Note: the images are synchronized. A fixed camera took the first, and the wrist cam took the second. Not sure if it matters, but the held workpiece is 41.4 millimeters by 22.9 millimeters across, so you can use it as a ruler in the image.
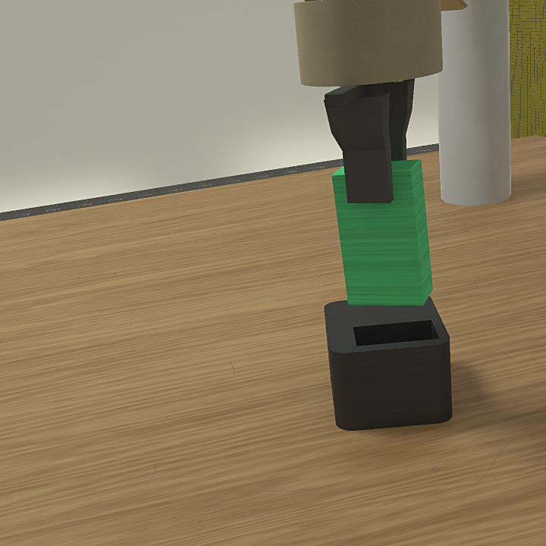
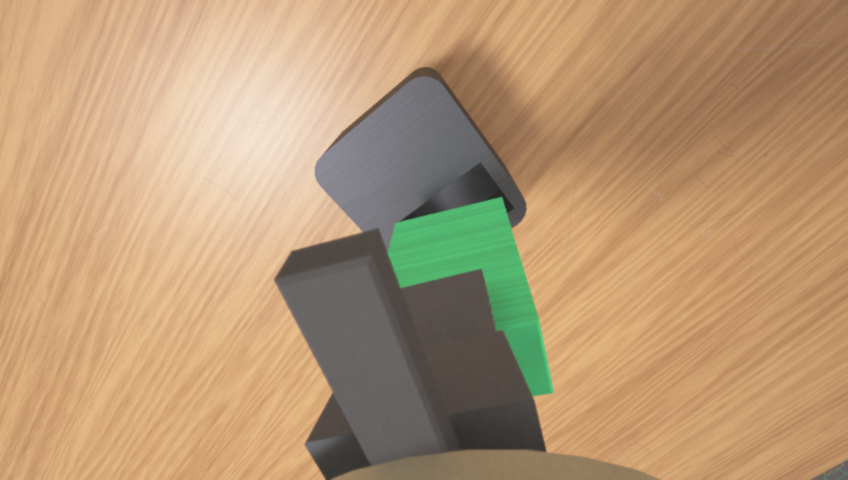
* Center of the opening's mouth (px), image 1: (394, 332)
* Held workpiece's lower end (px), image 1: (390, 297)
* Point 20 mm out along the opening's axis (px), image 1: (392, 299)
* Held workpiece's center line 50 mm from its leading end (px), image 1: (381, 209)
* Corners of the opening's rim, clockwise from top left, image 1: (352, 327), (431, 319), (439, 338), (356, 346)
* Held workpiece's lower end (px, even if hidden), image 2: (454, 235)
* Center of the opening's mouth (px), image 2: (455, 215)
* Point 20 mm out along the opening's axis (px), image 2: (458, 235)
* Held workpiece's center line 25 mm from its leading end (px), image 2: (455, 269)
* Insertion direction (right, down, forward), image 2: [0.01, -0.45, 0.89]
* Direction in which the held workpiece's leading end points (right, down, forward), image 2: [0.05, -0.46, 0.89]
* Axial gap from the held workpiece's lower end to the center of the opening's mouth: 20.4 mm
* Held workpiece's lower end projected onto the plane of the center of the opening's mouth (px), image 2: (452, 215)
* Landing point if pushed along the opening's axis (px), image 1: (392, 332)
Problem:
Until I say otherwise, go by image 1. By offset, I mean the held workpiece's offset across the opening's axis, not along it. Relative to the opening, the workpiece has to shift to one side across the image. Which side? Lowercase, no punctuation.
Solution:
right
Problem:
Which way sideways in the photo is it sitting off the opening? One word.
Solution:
left
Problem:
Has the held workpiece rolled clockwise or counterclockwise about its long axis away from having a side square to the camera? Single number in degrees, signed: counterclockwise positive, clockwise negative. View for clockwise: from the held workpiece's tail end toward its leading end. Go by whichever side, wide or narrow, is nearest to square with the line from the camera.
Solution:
-17
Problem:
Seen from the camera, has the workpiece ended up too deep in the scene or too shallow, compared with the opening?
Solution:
Too deep
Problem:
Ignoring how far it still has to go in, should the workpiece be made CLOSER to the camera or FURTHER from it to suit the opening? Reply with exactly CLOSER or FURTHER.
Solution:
CLOSER
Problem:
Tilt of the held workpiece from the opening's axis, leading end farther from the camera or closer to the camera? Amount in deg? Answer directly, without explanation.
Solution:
0 degrees
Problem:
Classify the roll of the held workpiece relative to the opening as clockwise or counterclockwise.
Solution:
Clockwise
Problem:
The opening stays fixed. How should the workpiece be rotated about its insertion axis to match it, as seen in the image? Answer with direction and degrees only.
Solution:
counterclockwise 22 degrees
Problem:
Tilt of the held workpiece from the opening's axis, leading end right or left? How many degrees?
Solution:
Right, 3 degrees
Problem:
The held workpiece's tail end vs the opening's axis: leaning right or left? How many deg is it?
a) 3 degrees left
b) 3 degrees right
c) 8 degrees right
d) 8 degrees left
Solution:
a
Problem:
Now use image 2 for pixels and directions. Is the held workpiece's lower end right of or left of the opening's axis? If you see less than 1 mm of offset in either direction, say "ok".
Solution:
Left
